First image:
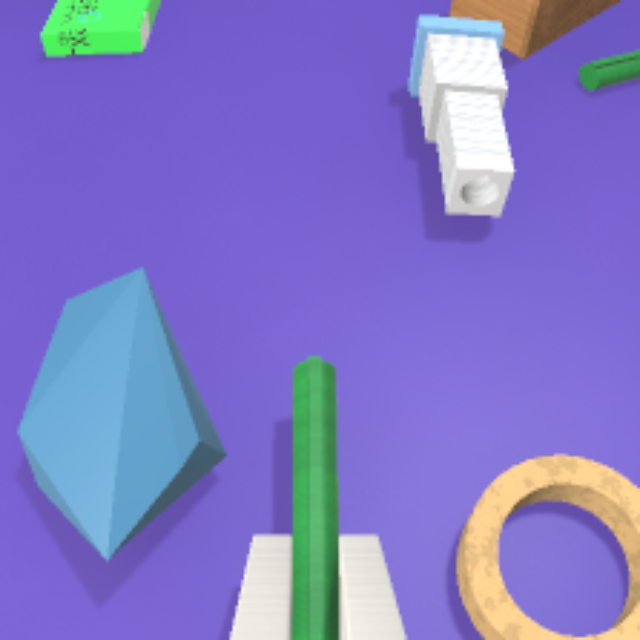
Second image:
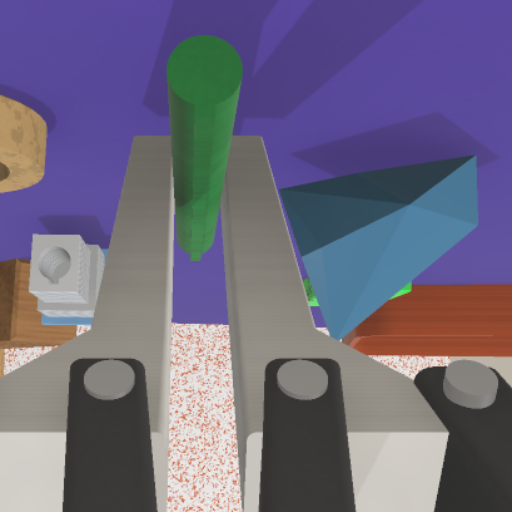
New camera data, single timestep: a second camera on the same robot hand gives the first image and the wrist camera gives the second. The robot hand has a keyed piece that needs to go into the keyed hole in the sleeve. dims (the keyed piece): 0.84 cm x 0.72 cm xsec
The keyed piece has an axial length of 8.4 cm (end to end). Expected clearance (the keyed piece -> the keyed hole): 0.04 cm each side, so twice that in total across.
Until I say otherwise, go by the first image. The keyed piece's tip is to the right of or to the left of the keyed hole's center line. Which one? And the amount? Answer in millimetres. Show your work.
Tip at (314, 370), keyed hole at (479, 192)
Gap along the axis ≈ 44.6 mm
Pushed straight in, it lands at (313, 181)
Its miss has a component of 165.5 px to the left
Scale that way ≈ 5.0 px/mm
Offset = 165.5 / 5.0 = 33.1 mm
Final answer: left, 33.1 mm
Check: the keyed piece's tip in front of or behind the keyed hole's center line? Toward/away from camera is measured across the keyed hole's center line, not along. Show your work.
The first image: tip at (314, 370), keyed hole at (479, 192)
The second image: tip at (195, 236), keyed hole at (54, 262)
Let g be the gap along the axis, d the offset away from the first image's camera, and s the offset to the right in the first image
s ≈ -33.1 mm
In the first image it looks 25.2 mm out along the axis: 0.74 g + 0.67 d + 0.09 s = 25.2
In the second image it looks 22.4 mm across the axis (right is positive): 0.6 d - 0.8 s = 22.4
Solving: g = 44.2 mm, d = -6.8 mm
Final answer: in front
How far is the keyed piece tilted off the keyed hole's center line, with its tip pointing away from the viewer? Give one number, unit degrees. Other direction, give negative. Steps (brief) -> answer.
If it were straight, the keyed piece would be seen about 59° from end-on
It's seen about 59° from end-on
Its tail end leans 59 - 59 = 0°
Final answer: 0
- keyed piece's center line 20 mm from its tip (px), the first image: (315, 479)
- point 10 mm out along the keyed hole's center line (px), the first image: (485, 229)
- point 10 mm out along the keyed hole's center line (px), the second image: (47, 256)
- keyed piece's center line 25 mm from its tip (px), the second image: (196, 207)
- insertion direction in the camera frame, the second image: [0.00, 0.30, 0.95]
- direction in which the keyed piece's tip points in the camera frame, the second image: [0.00, 0.30, 0.95]
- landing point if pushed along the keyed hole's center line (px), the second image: (193, 270)
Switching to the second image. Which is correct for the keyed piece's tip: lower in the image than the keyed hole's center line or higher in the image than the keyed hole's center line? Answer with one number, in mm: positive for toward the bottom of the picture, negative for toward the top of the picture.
1.9
